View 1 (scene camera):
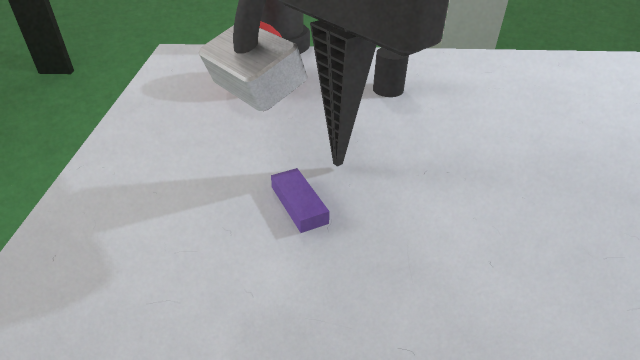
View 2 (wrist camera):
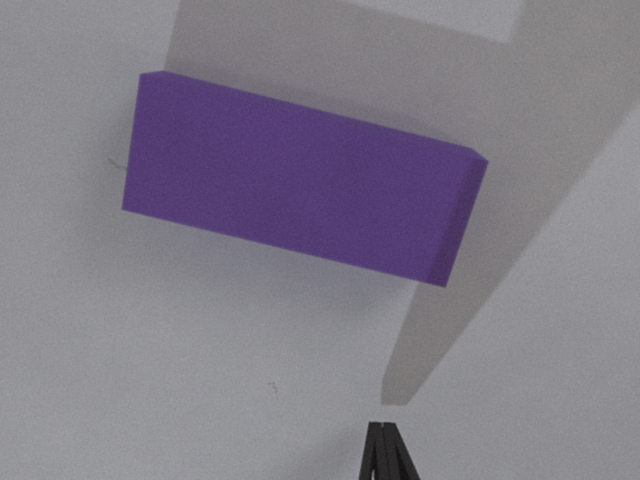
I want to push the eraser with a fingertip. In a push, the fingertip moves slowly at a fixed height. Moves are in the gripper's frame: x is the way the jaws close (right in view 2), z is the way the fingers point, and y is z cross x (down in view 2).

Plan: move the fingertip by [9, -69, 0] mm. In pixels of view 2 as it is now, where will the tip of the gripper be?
[454, 86]

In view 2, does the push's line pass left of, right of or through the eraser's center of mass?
Right of it

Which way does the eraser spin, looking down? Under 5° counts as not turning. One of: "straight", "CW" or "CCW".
CCW

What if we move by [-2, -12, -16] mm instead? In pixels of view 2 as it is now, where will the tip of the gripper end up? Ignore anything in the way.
[382, 434]
